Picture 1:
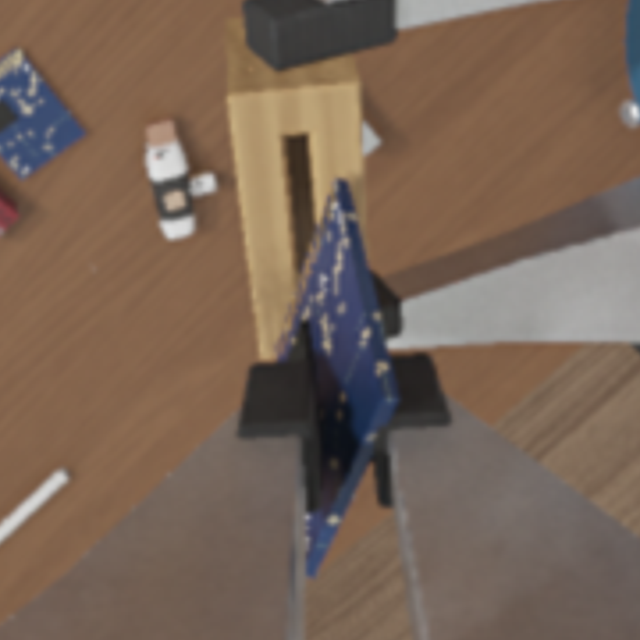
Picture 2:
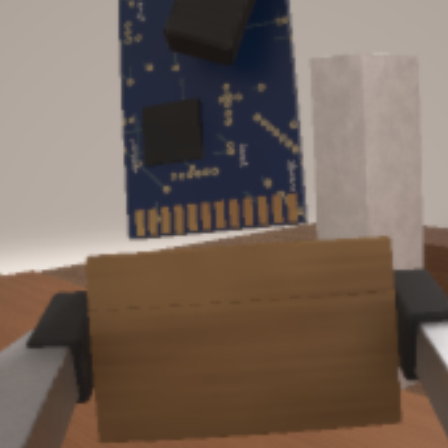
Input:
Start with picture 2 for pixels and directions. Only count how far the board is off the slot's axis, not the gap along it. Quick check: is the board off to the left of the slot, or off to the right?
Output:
It's off to the left.
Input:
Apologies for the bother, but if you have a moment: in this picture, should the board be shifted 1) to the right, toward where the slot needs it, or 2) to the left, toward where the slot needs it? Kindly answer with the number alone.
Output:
1
